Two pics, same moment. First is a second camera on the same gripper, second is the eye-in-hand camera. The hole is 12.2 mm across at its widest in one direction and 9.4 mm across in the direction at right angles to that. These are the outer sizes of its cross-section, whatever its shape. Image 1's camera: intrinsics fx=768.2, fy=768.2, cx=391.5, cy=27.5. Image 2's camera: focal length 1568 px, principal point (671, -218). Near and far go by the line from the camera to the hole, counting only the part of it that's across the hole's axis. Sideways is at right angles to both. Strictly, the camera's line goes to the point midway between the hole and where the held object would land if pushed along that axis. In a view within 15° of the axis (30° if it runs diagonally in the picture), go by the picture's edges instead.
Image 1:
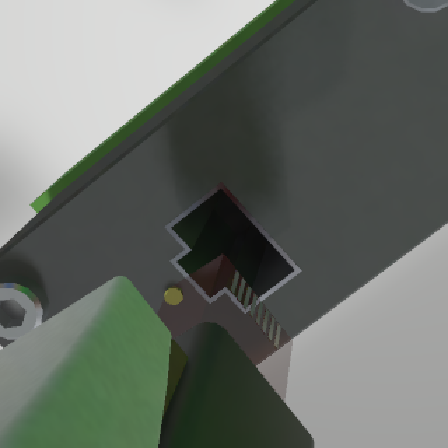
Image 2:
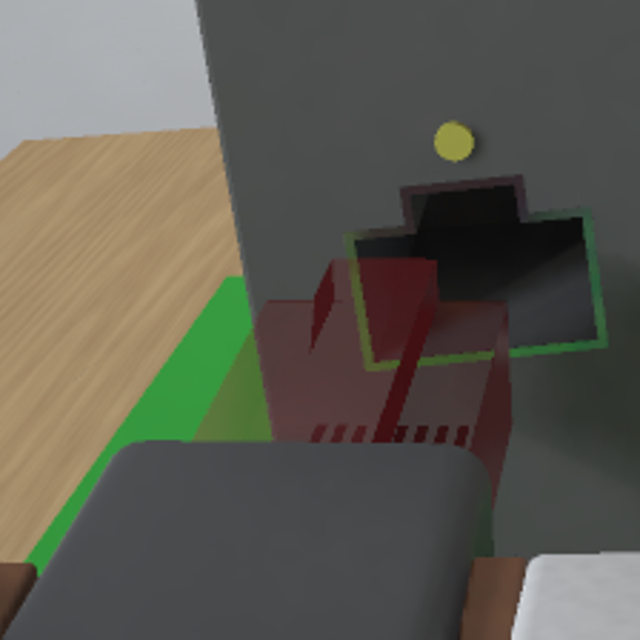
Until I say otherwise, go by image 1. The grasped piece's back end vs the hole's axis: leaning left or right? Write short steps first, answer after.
Tip at (231, 313)
10 mm back along its center line: (213, 379)
If it were straight, that would be at (208, 378)
The difference has a component of 5.6 px right
At about 11.64 px/mm, that's 5.6 / 11.64 = 0.5 mm
Its back end leans asin(0.5 / 10) = 3° that way, so its tip points left
Final answer: right
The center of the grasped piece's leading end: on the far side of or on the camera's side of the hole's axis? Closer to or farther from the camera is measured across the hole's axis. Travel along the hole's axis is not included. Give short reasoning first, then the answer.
Image 1: tip at (231, 313), hole at (233, 248)
Image 2: tip at (391, 359), hole at (477, 289)
Let g be the gap along the axis, d the offset away from image 1's camera, and s the offset to the right in image 1
s ≈ 2.3 mm
In image 1 it looks 5.7 mm out along the axis: 0.49 g + 0.87 d - 0.02 s = 5.7
In image 2 it looks 4.0 mm out along the axis: 0.49 g - 0.57 d + 0.66 s = 4.0
Solving: g = 7.7 mm, d = 2.3 mm
Final answer: far side
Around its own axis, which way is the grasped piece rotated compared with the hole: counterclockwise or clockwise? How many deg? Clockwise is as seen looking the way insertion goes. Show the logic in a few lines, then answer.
Across its tip, its midline runs from (196, 269) to (265, 356)
Matched to the hole, that would run from (192, 272) to (270, 353)
So it's rolled about 6° clockwise
Final answer: clockwise, 6°
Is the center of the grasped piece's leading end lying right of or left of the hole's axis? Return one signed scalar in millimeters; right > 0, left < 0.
+2.3
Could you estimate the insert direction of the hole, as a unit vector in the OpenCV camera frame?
[0.00, -0.19, 0.98]
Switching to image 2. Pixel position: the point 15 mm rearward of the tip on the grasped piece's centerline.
(310, 581)
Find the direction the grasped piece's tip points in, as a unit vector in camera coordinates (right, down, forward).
[0.04, -0.22, 0.97]
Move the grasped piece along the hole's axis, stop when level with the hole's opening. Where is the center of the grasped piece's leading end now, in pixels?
(416, 280)
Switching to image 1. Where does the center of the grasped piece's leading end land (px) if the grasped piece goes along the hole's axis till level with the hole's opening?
(246, 274)
